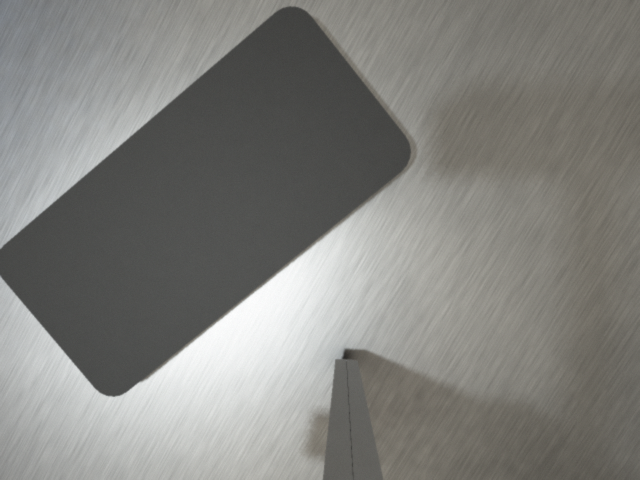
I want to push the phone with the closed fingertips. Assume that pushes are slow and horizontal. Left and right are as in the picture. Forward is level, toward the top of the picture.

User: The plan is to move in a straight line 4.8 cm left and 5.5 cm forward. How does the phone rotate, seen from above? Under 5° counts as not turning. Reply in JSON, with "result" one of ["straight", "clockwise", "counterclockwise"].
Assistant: {"result": "straight"}

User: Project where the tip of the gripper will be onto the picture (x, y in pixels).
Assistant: [225, 230]
